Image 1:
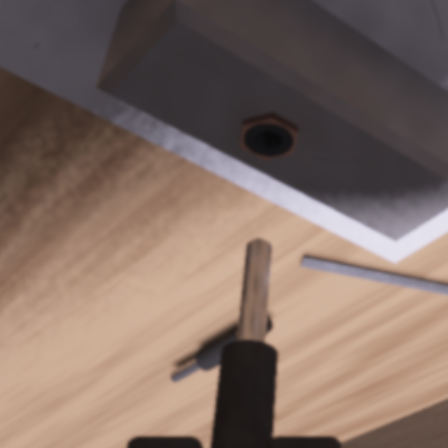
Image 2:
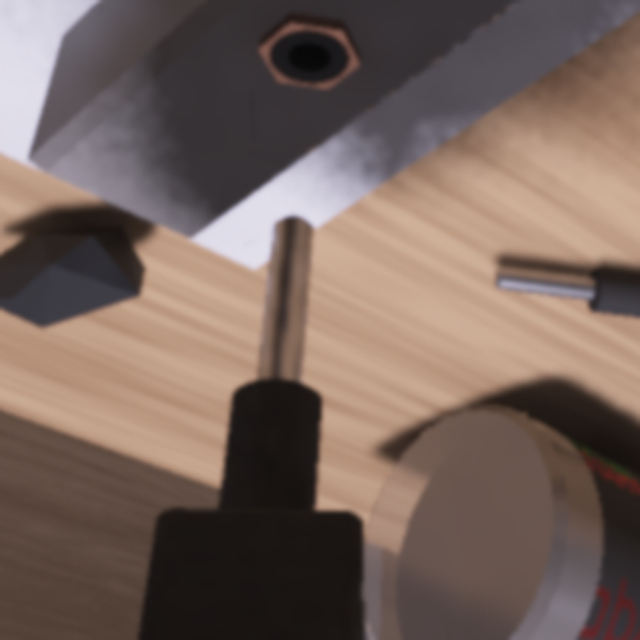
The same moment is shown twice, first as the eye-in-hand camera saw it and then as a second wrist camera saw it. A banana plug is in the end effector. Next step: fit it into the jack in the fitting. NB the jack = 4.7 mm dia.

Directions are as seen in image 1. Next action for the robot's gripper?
It's lined up and straight, so slide it straight in.
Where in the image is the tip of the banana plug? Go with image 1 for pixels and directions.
(259, 243)
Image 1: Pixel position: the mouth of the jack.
(268, 140)
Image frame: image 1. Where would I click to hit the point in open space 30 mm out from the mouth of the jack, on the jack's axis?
(255, 293)
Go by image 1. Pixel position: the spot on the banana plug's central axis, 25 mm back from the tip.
(245, 403)
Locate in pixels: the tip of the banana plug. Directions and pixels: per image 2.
(294, 223)
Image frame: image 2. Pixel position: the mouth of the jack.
(309, 57)
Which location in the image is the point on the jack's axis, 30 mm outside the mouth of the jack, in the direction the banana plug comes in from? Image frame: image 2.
(286, 304)
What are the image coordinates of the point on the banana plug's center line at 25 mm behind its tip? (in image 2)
(269, 480)
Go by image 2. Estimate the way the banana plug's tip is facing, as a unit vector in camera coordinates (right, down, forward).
[0.00, -0.72, 0.69]
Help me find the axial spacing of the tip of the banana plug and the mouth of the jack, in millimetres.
21.3 mm
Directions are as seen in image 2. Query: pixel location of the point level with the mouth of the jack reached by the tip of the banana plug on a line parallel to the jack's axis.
(309, 57)
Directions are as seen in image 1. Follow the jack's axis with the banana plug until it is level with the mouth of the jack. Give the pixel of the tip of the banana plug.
(268, 140)
